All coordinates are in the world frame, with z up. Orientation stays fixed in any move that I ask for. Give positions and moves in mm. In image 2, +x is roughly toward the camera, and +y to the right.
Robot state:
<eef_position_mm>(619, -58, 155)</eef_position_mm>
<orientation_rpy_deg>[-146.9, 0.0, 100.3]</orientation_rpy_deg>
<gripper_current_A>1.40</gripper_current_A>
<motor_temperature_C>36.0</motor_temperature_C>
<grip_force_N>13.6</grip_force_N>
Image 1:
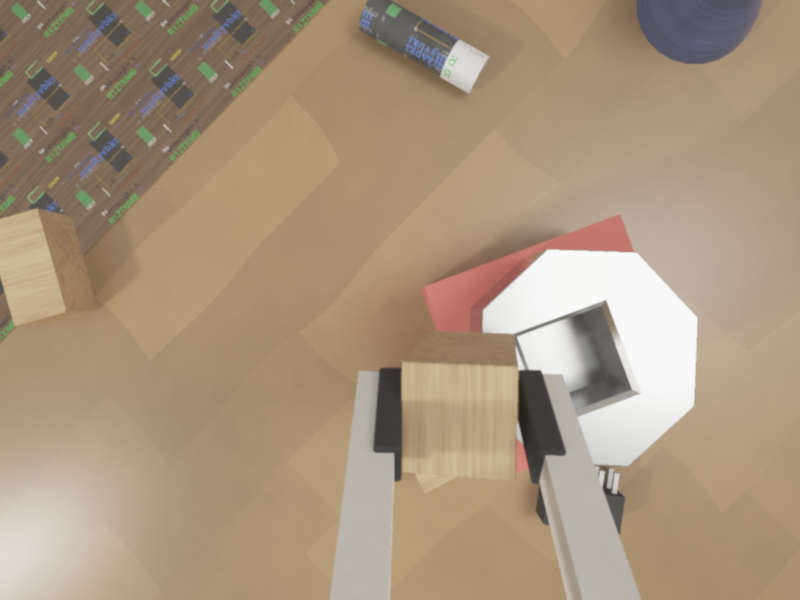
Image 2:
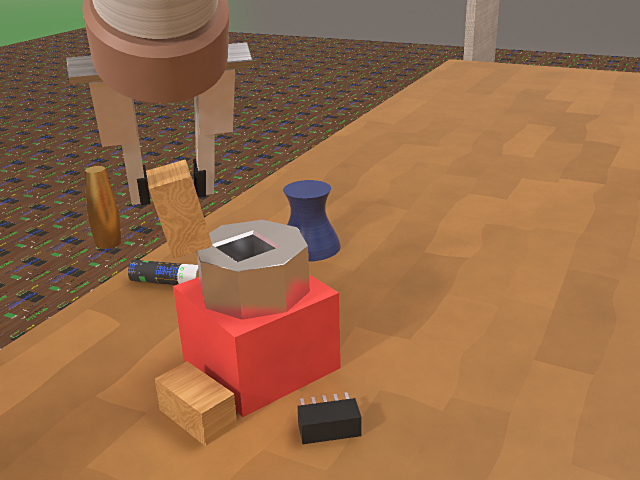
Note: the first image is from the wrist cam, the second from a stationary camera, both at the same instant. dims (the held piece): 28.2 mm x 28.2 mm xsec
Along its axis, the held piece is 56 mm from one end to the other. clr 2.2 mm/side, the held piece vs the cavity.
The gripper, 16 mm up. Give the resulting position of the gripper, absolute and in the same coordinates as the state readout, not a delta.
(619, -58, 171)
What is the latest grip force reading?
13.6 N
